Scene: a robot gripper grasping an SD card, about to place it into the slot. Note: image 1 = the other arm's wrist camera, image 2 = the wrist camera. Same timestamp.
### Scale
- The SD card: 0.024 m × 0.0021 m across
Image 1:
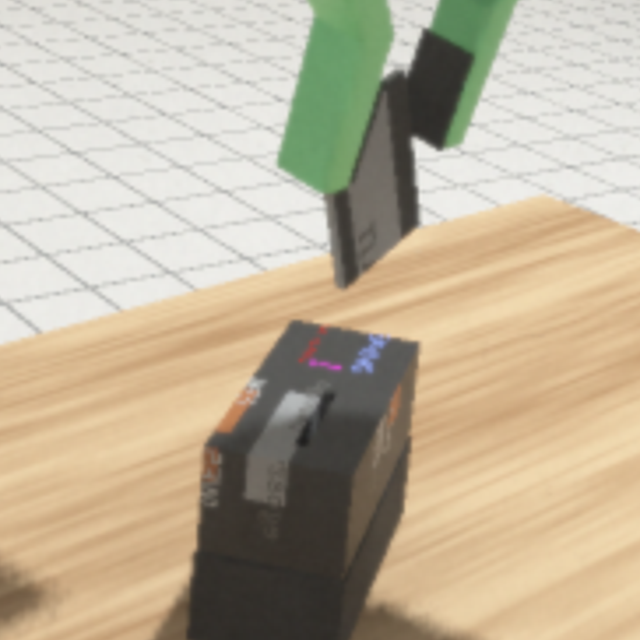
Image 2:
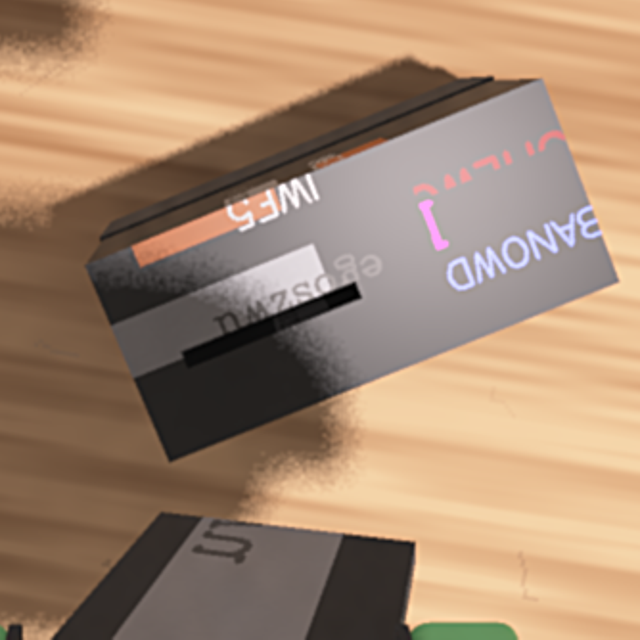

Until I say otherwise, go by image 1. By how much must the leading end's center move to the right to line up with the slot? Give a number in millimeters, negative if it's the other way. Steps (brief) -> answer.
Leading end at [379, 255], slot at [315, 418]
Gap along the axis ≈ 36.9 mm
Pushed straight in, it lands at [360, 439]
Its miss has a component of 46.3 px to the right
Scale that way ≈ 5.31 px/mm
Offset = 46.3 / 5.31 = 8.7 mm
Answer: -8.7
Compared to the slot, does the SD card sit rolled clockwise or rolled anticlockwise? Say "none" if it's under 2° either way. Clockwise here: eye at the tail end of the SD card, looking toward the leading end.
Clockwise
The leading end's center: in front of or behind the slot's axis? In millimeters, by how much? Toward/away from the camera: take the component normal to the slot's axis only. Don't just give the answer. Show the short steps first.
Image 1: leading end at [379, 255], slot at [315, 418]
Image 2: leading end at [284, 536], slot at [271, 325]
Let g be the gap along the axis, d the offset away from image 1's camera, and s the offset to the right in image 1
s ≈ 8.7 mm
In image 1 it looks 29.8 mm out along the axis: 0.89 g + 0.45 d - 0.01 s = 29.8
In image 2 it looks -3.9 mm across the axis (right is positive): 0.95 d + 0.32 s = -3.9
Solving: g = 37.1 mm, d = -7.0 mm
Answer: In front, 7.0 mm
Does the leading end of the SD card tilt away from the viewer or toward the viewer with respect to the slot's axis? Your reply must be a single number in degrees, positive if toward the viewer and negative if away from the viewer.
-12
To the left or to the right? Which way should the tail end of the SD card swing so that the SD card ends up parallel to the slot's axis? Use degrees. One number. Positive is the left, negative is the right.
-11
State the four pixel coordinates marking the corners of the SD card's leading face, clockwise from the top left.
[335, 288], [411, 222], [421, 225], [345, 291]
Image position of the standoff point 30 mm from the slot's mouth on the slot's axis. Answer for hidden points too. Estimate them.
[329, 272]
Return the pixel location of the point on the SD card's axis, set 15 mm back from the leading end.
[371, 184]
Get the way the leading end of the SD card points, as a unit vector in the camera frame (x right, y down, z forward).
[0.11, 0.84, 0.53]
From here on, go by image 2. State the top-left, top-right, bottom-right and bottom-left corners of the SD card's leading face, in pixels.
[161, 510], [416, 540], [415, 563], [161, 532]
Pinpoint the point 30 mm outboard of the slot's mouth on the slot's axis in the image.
[290, 396]
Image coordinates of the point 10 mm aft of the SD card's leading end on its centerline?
[260, 583]
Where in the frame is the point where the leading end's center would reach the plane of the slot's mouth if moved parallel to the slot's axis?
[262, 409]
